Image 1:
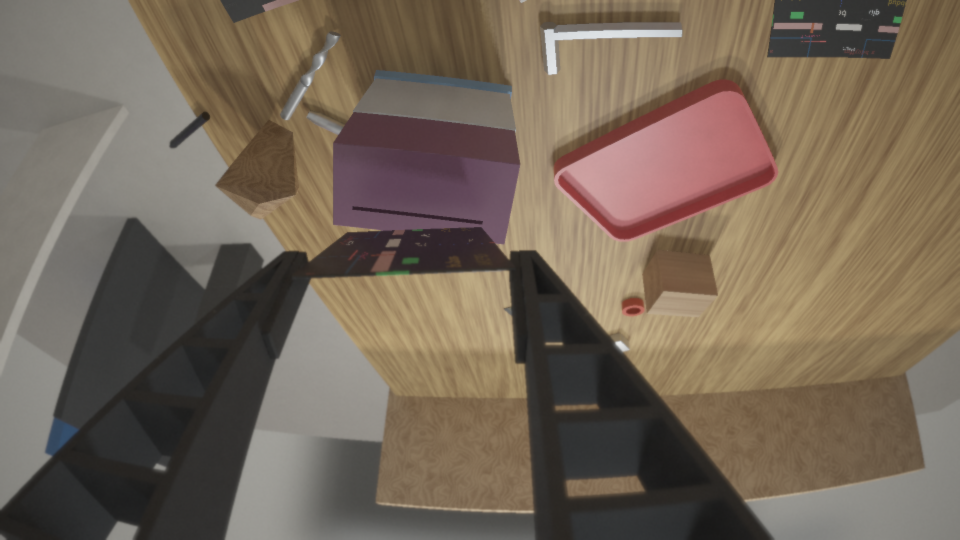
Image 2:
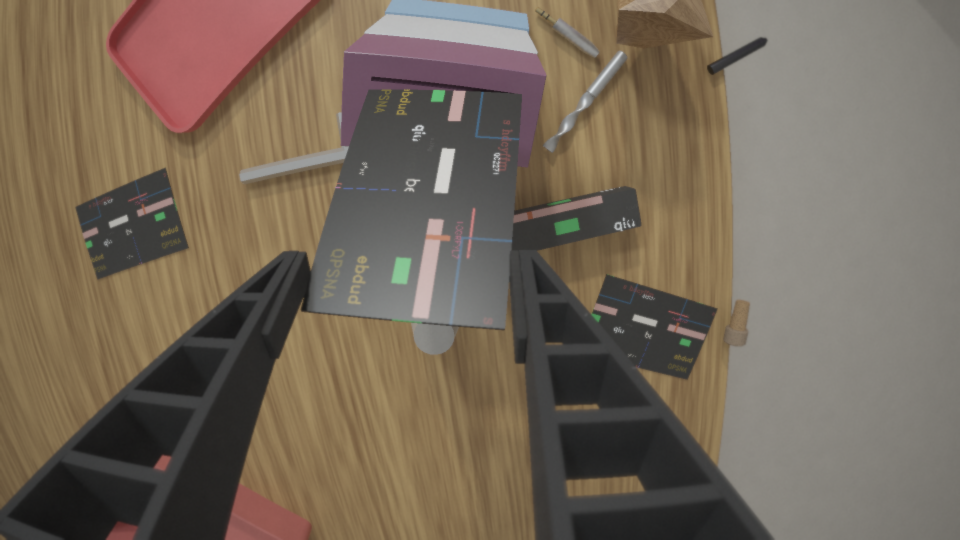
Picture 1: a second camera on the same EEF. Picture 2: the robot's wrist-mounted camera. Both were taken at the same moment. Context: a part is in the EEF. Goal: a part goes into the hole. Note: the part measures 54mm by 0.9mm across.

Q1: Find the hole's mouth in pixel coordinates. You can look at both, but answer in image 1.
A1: (417, 215)
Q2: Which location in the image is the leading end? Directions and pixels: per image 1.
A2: (413, 230)
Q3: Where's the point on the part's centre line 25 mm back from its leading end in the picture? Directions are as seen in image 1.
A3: (411, 238)
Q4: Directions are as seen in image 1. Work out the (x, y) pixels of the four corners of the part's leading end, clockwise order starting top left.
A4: (350, 231), (477, 227), (477, 229), (350, 234)
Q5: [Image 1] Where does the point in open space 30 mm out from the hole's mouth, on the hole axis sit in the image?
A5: (408, 256)
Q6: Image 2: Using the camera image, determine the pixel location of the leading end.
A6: (443, 90)
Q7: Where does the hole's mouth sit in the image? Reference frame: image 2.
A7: (445, 86)
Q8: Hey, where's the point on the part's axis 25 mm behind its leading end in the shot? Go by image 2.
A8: (432, 142)
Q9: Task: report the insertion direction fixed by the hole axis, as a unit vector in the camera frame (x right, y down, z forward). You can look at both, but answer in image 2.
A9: [0.00, -0.59, 0.81]
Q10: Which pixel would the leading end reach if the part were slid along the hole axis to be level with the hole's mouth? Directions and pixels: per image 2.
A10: (445, 83)
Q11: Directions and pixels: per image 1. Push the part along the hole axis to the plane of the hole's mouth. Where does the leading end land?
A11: (416, 217)
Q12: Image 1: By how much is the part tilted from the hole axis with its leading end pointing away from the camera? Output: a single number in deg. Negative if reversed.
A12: 25.4
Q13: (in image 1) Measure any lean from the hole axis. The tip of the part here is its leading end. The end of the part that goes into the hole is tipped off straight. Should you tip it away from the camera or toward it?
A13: toward
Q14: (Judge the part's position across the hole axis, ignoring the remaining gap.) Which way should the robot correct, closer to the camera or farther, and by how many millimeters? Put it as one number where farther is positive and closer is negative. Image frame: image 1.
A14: -1.2 mm
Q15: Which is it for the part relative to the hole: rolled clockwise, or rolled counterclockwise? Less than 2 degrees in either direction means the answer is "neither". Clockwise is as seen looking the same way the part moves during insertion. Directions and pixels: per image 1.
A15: Counterclockwise
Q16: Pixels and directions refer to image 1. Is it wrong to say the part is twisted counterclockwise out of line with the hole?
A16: No
